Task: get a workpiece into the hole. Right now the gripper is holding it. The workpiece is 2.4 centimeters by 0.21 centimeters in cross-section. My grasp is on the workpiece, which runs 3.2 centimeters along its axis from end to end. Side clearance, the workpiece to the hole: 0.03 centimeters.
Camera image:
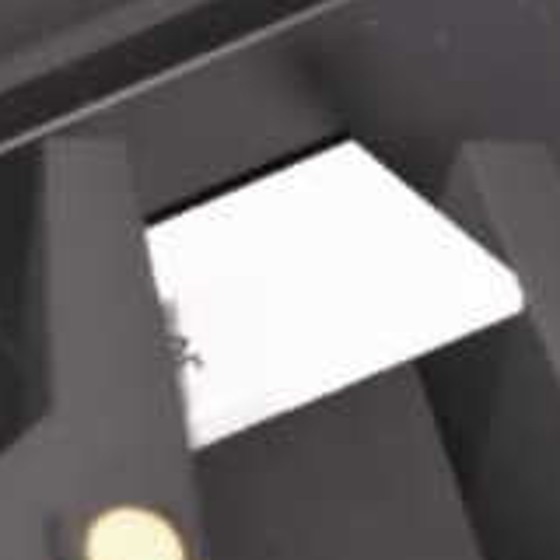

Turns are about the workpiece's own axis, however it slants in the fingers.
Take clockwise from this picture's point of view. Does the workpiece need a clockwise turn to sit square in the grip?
Yes
